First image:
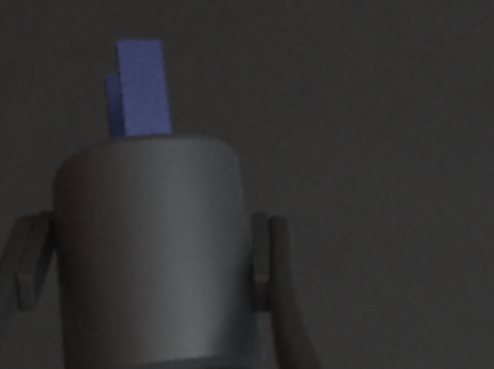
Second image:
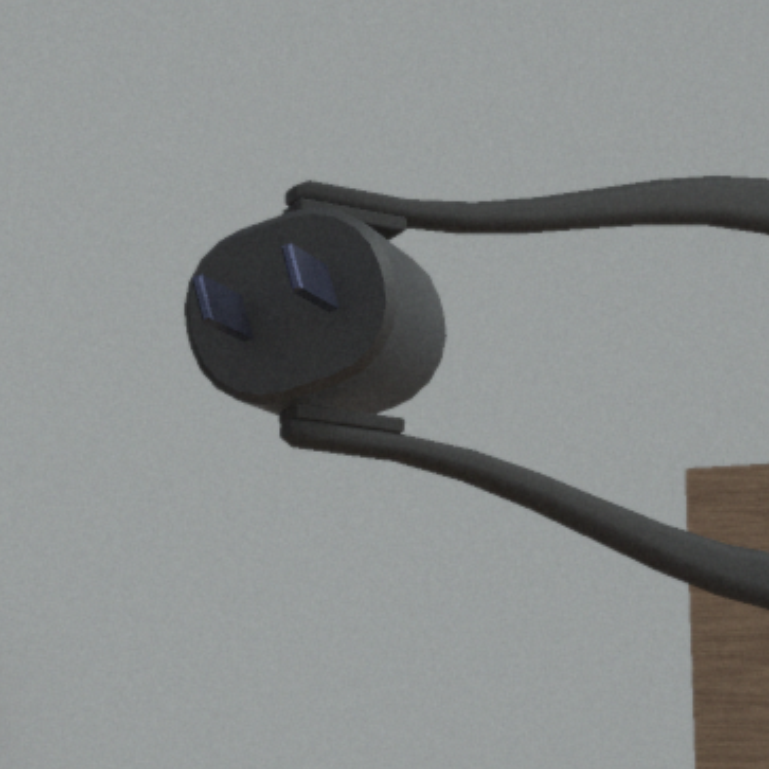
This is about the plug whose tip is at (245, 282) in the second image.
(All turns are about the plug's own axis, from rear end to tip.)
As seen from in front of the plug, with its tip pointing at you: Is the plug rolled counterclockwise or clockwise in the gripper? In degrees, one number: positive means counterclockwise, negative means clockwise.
14.1
